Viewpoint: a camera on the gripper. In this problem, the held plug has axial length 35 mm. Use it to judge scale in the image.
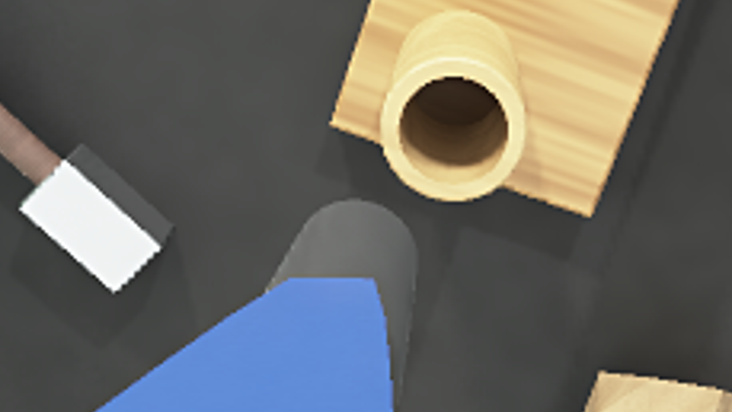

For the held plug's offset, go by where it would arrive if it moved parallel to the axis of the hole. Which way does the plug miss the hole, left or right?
left
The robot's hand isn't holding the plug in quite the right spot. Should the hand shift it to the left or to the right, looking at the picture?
It should shift it to the right.
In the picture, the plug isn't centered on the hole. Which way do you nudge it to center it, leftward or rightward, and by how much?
Rightward, 9.6 mm
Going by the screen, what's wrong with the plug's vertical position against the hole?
It's low
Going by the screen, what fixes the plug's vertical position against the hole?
Bring it higher
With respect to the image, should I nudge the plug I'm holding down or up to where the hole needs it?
up
